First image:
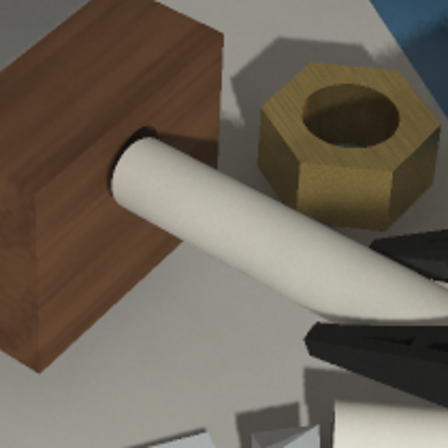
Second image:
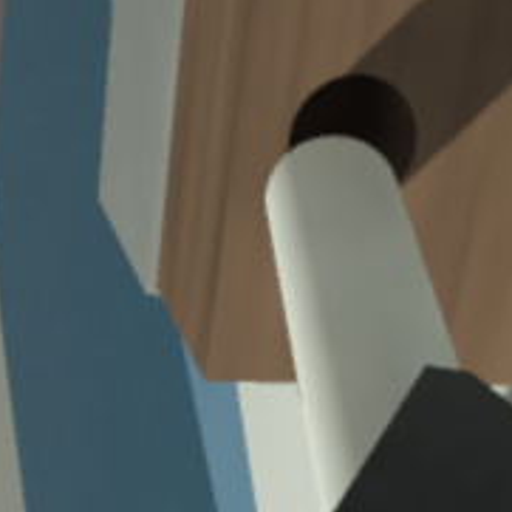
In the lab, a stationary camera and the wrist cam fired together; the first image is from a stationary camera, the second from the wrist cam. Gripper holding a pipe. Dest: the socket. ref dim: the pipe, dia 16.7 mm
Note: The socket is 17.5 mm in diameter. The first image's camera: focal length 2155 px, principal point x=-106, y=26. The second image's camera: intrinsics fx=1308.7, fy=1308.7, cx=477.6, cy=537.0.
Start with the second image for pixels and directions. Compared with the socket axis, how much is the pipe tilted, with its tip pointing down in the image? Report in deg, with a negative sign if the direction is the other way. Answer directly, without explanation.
-6
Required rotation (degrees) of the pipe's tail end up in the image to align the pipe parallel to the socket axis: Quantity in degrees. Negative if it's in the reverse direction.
+6
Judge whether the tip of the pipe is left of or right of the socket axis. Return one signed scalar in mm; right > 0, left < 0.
-5.0
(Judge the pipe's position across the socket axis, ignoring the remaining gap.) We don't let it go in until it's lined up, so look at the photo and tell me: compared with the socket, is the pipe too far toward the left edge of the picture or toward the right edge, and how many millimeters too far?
Toward the left edge, 5.0 mm
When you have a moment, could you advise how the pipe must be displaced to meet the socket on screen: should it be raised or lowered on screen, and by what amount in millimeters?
Raised, 4.5 mm
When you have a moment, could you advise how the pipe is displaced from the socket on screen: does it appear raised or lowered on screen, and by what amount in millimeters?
Lowered, 4.5 mm
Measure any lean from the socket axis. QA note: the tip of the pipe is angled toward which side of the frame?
Right
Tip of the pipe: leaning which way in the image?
Right
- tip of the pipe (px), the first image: x=139, y=172
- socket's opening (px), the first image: x=134, y=161
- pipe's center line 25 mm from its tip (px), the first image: x=221, y=216
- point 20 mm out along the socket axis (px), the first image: x=207, y=200
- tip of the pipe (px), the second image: x=332, y=198
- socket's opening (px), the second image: x=353, y=143
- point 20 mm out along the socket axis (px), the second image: x=409, y=199
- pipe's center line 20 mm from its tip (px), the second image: x=354, y=282
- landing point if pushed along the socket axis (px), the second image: x=318, y=182
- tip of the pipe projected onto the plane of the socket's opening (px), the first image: x=119, y=161
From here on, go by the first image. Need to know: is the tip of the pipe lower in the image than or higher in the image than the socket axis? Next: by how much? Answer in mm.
1.7 mm lower
